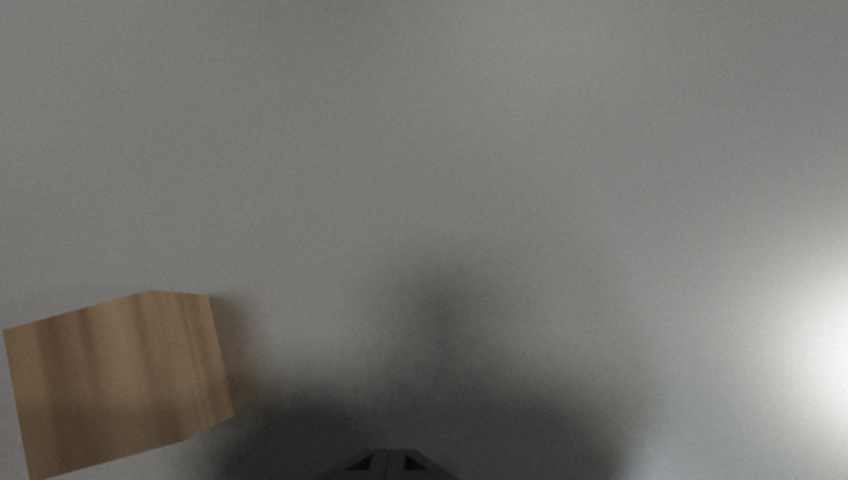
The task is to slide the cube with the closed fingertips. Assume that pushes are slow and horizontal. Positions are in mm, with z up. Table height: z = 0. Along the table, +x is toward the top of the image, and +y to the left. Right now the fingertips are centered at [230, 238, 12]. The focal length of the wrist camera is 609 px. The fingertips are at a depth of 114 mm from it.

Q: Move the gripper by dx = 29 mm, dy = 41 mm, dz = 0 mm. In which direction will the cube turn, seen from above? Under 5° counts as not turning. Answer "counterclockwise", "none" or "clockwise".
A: counterclockwise

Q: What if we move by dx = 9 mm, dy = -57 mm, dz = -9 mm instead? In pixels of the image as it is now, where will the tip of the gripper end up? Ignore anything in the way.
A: [679, 406]

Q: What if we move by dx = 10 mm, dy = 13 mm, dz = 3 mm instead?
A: [320, 404]
